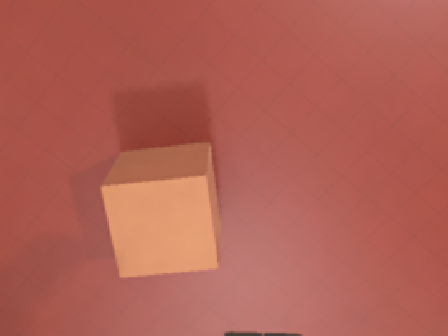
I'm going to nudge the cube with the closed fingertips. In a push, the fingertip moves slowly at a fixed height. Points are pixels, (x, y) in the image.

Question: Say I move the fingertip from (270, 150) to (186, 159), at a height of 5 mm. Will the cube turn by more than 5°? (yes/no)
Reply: yes
